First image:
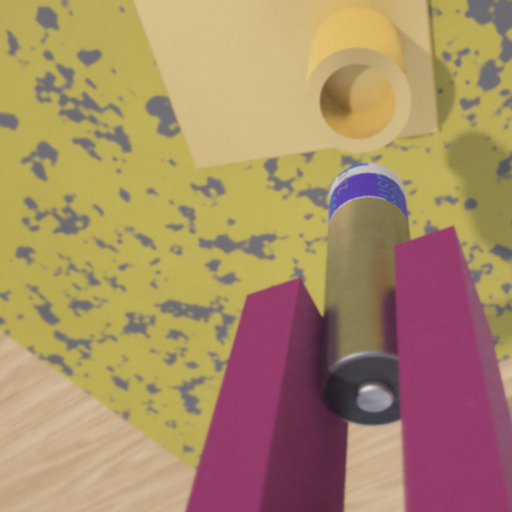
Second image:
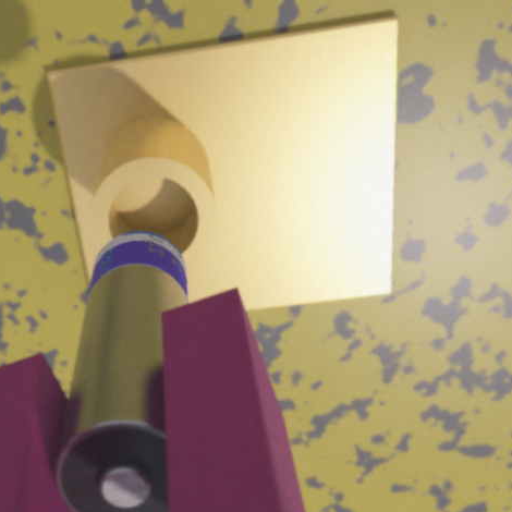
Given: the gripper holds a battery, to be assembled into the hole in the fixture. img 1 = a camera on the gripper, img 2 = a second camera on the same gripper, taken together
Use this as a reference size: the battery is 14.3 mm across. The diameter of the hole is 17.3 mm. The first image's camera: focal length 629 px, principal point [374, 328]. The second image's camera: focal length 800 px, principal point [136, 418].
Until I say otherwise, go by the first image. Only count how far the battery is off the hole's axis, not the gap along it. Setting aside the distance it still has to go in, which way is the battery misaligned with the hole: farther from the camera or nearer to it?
Farther
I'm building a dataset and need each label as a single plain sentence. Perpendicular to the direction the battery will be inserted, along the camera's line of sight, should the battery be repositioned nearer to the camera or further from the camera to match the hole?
It should be repositioned nearer to the camera.
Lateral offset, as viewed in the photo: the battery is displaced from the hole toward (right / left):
Right
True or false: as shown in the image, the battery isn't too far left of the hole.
True
